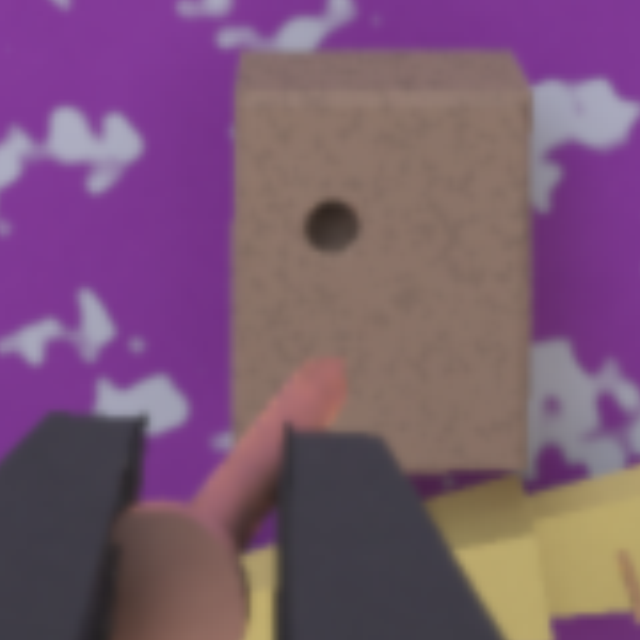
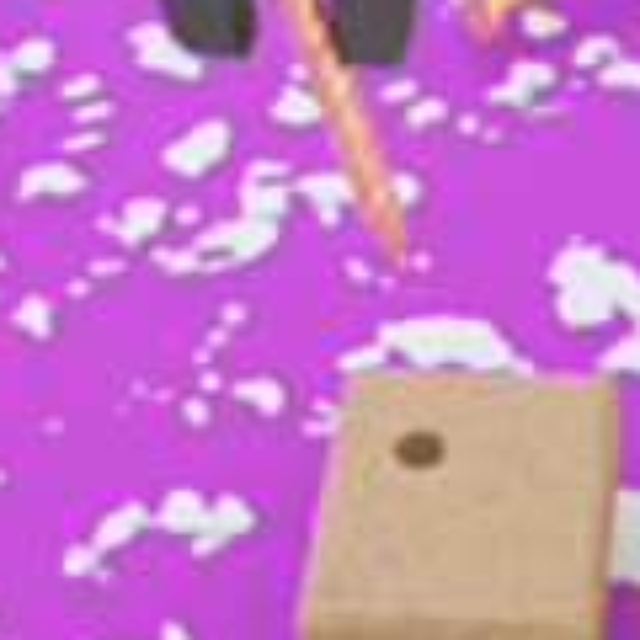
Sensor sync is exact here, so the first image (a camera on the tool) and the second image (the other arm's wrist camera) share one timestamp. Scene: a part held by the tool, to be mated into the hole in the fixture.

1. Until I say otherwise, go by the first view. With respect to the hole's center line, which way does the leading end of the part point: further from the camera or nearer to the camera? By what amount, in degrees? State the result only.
Further, 9°
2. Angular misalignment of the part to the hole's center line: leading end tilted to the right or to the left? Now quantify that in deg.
Right, 16°
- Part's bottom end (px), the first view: (340, 360)
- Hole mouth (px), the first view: (331, 228)
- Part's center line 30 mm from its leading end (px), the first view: (209, 539)
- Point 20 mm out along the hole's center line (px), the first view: (336, 329)
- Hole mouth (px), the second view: (420, 448)
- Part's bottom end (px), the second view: (403, 265)
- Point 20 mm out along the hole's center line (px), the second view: (406, 301)
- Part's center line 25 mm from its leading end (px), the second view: (312, 34)
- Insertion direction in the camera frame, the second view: [0.04, 0.68, 0.73]
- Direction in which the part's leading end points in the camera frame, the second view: [0.30, 0.76, 0.58]
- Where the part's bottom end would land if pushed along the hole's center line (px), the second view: (421, 449)
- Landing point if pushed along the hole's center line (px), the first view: (333, 229)
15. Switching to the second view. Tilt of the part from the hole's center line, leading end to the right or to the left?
Right
